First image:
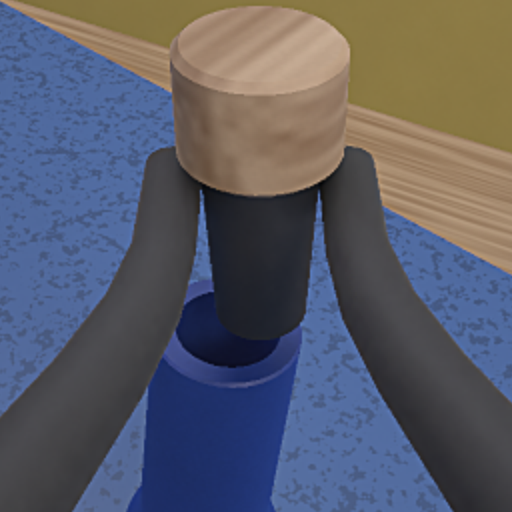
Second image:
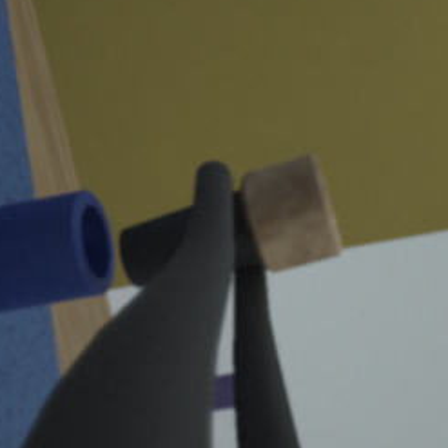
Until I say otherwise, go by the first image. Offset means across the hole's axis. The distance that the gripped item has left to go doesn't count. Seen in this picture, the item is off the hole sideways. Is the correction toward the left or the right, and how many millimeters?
Toward the left, 4.2 mm
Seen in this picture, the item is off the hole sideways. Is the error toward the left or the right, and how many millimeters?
Toward the right, 4.2 mm
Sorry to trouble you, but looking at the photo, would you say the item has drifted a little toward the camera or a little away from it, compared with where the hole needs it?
toward
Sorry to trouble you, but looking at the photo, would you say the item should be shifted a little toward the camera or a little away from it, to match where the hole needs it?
away
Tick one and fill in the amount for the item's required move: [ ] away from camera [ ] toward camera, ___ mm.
Away from camera, 1.9 mm
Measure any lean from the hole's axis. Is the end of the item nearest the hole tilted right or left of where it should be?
right
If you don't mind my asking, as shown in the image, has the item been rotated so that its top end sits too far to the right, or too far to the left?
Its top end sits 7° too far to the left.
